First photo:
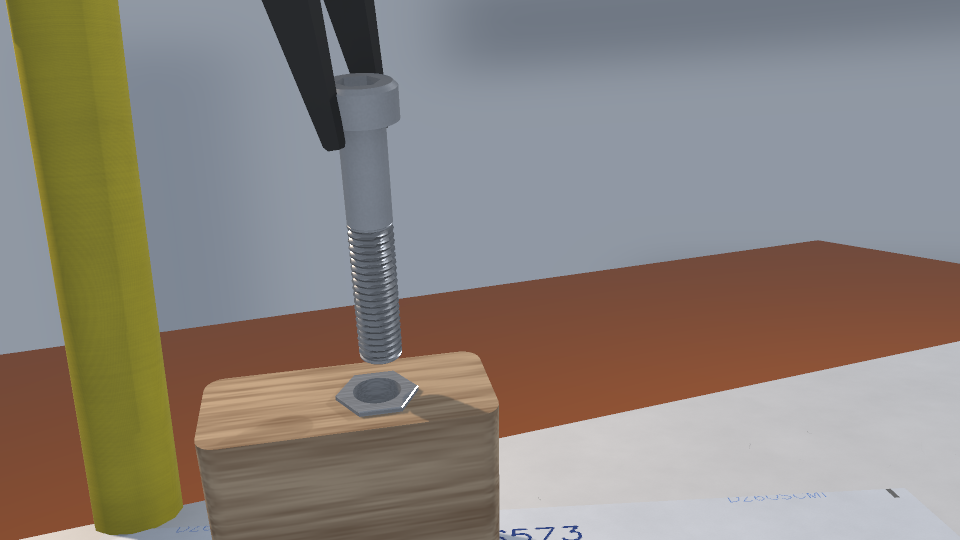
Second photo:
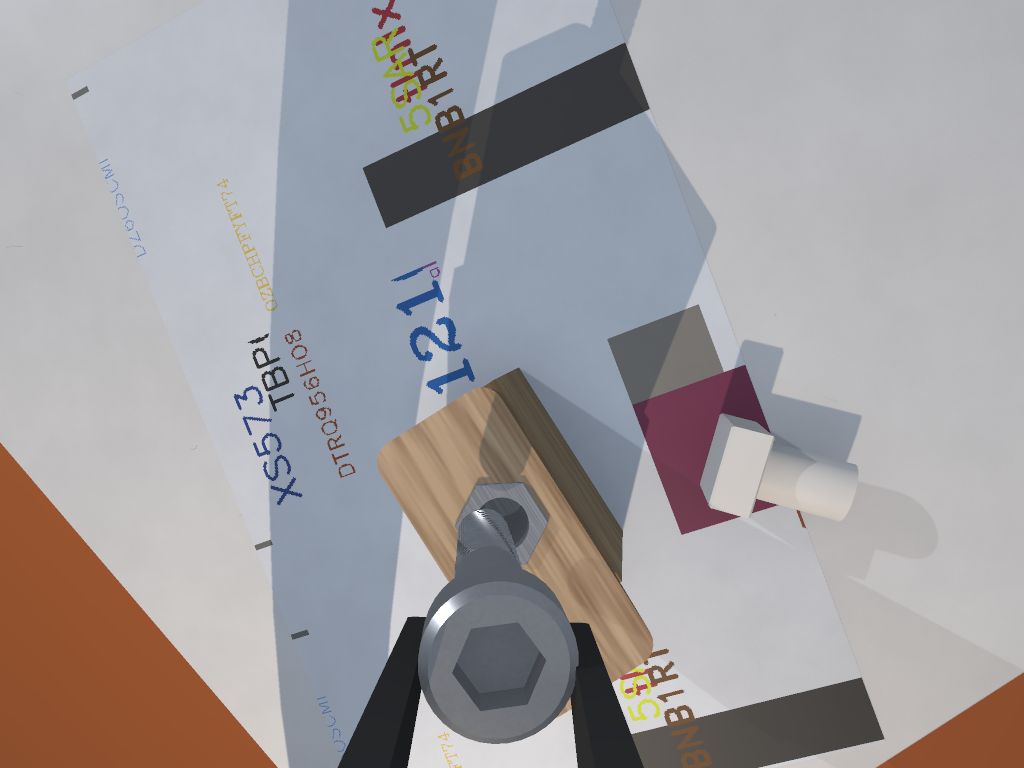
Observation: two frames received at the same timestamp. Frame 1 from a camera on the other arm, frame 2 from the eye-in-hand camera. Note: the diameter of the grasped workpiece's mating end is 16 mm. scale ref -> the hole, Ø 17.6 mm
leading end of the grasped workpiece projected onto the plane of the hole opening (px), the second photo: (484, 525)
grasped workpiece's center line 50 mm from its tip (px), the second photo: (488, 578)
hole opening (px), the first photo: (377, 390)
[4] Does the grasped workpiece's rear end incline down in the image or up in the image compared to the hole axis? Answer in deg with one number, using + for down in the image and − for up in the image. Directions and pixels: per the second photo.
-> -1
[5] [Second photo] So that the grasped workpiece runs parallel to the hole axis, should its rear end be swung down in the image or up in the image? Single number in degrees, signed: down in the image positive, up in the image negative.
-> 1
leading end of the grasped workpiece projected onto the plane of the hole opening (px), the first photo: (383, 382)
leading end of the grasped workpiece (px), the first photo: (381, 353)
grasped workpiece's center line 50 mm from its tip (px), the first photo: (370, 227)
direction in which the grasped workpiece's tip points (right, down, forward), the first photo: [0.02, 0.89, 0.45]
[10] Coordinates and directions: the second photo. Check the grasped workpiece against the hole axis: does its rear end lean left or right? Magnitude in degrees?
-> right, 3 degrees
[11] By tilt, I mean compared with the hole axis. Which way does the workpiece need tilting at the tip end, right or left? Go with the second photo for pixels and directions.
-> Right
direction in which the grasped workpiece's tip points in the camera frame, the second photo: [-0.06, 0.02, 1.00]
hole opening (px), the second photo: (501, 524)
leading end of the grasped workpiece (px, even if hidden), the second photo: (483, 534)
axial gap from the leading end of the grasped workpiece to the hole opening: 12.3 mm
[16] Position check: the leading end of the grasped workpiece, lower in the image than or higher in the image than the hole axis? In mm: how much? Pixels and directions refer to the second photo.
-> lower, 0.3 mm
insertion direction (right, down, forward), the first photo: [0.01, 0.92, 0.39]
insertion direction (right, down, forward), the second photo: [0.00, 0.01, 1.00]
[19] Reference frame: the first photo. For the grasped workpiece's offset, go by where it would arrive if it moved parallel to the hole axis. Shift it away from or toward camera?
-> Toward
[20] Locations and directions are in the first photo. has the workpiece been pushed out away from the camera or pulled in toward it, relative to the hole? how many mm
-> pushed out away from the camera, 4.9 mm
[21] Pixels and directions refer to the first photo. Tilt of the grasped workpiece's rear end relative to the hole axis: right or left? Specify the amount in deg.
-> left, 1 degree
